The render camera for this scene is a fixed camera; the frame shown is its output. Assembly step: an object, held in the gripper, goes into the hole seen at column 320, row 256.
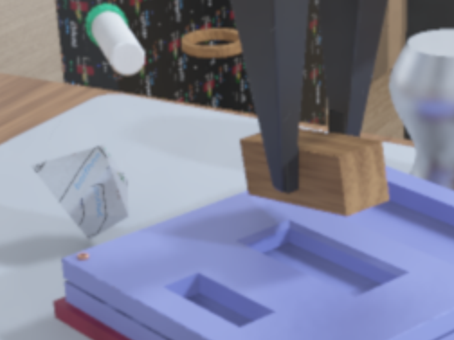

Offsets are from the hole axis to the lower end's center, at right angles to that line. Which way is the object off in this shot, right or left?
It's off to the left.

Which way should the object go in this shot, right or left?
It should go right.

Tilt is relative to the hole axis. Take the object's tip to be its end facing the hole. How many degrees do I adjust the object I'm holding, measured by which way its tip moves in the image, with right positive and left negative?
-7.0°

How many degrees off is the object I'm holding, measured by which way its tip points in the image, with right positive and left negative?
7.0°

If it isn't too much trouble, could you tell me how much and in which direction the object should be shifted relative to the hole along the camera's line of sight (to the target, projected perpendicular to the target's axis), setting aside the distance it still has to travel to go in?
21.7 mm toward the camera

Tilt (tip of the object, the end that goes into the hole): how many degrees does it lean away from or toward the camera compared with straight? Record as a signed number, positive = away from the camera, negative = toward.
-6.5°

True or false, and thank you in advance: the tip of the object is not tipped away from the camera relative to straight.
True

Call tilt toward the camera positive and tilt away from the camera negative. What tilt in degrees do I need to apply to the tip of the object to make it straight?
-6.5°
